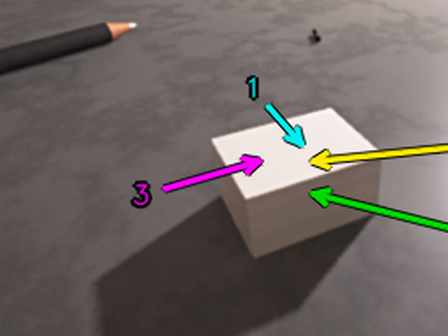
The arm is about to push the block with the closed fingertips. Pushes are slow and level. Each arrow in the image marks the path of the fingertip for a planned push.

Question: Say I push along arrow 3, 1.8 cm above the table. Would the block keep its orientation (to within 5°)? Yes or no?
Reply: No
